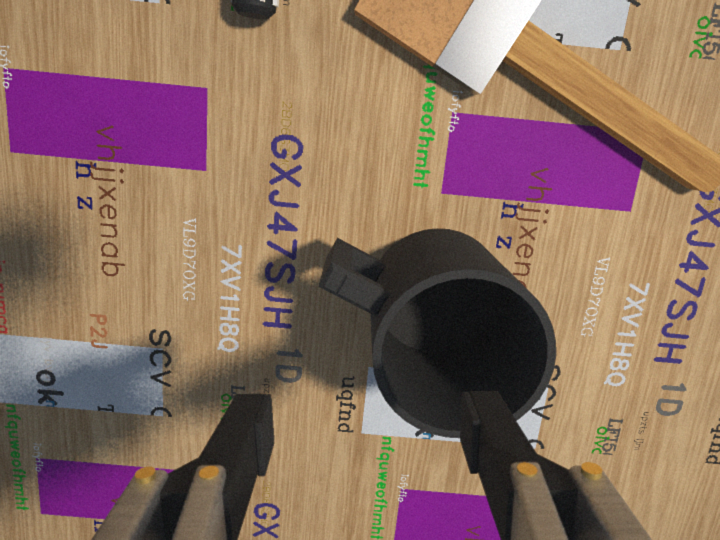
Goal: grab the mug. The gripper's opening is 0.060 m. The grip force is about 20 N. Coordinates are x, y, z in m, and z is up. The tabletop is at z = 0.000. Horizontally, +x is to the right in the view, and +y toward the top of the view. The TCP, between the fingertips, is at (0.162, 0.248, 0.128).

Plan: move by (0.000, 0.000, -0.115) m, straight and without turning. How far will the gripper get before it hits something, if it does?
All the way
